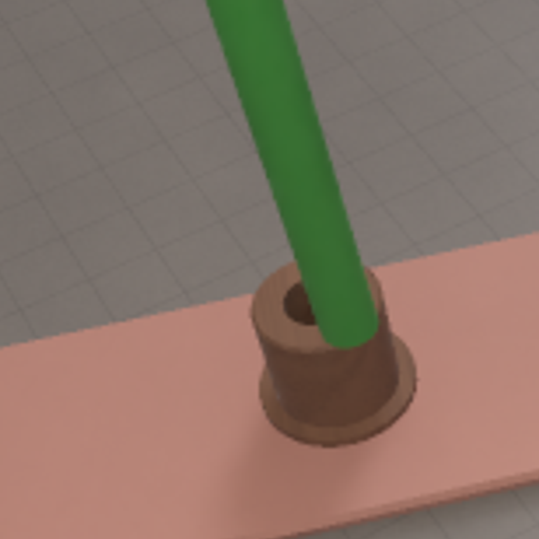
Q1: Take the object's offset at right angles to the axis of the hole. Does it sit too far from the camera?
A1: No.

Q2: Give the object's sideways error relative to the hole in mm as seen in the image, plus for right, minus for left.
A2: +3.0 mm

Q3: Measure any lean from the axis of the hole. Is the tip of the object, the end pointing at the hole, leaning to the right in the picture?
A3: Yes
